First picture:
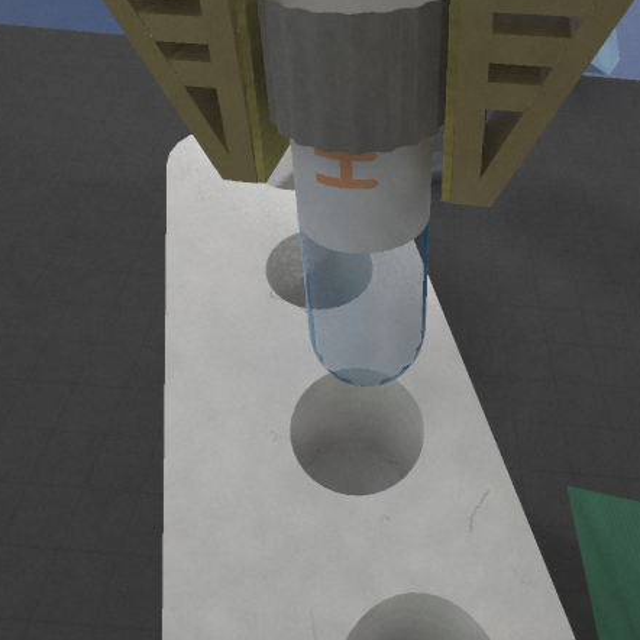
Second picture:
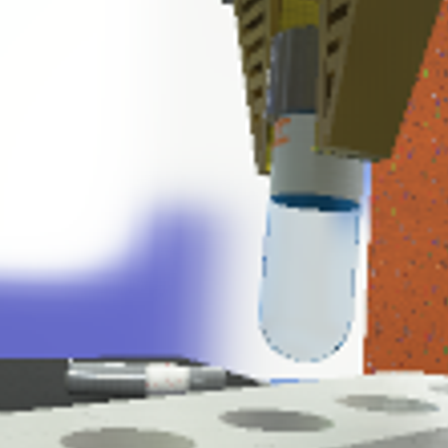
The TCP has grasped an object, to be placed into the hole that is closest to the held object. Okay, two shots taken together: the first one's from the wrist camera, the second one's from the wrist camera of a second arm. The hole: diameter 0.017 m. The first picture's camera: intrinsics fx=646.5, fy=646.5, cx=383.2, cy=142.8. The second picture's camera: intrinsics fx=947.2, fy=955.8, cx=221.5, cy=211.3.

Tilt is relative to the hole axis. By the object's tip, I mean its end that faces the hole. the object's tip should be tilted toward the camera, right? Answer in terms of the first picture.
no

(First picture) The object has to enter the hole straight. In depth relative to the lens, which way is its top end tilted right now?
Away from the lens

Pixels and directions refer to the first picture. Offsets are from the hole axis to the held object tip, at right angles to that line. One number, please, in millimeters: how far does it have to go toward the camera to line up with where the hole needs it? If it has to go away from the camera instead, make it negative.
+3.4 mm

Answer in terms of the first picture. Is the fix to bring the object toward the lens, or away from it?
Toward the lens, 3.4 mm.

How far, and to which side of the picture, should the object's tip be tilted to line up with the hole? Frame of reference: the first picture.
5° to the left
